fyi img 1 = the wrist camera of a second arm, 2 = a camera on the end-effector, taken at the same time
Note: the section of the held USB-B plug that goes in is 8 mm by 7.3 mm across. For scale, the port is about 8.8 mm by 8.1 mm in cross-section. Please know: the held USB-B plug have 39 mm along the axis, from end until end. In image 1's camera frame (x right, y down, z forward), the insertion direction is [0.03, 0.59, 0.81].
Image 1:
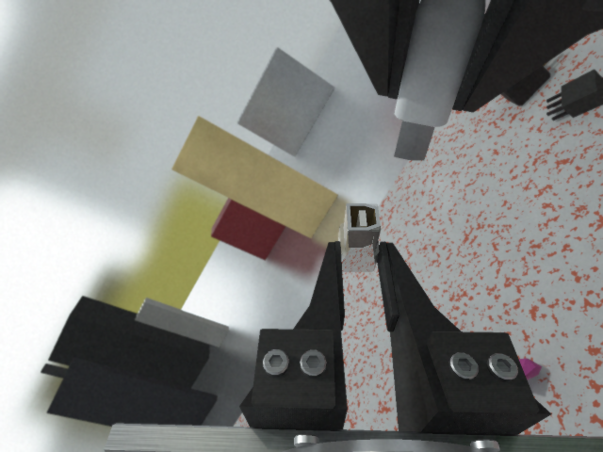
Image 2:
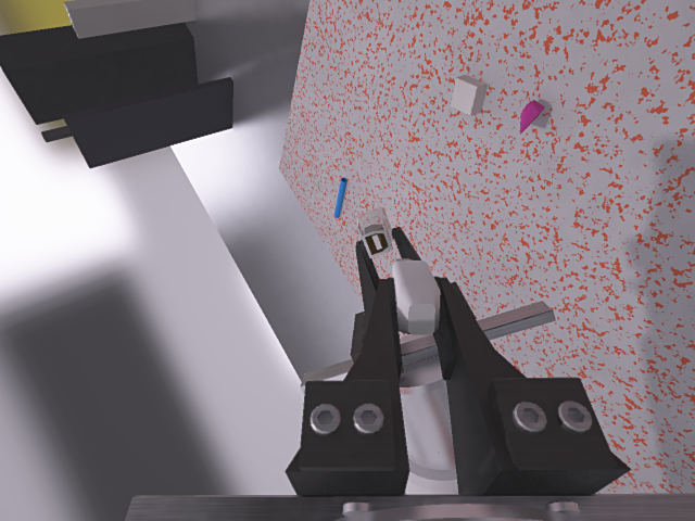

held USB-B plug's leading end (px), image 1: (411, 151)
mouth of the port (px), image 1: (363, 216)
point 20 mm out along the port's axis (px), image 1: (371, 172)
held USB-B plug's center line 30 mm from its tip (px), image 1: (447, 21)
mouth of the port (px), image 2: (377, 243)
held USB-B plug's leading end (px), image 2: (406, 269)
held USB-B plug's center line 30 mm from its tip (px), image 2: (417, 305)
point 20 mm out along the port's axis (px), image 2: (379, 262)
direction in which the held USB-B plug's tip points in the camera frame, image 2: [0.03, -0.31, 0.95]
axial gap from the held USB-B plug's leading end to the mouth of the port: 29 mm
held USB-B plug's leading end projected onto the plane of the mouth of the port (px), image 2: (398, 239)
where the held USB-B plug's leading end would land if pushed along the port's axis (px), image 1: (390, 220)
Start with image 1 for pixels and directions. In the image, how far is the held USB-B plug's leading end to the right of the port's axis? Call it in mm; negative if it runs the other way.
9
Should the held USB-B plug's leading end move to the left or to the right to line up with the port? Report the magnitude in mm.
left, 9 mm
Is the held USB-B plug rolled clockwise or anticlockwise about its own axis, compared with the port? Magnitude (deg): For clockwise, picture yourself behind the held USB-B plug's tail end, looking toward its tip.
clockwise, 19°
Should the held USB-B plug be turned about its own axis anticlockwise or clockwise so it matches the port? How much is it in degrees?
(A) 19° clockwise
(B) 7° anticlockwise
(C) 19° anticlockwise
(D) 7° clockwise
C
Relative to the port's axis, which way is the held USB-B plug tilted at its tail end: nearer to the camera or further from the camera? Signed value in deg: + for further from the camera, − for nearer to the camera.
6
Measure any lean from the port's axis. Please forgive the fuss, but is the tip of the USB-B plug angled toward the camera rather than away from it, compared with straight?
Yes
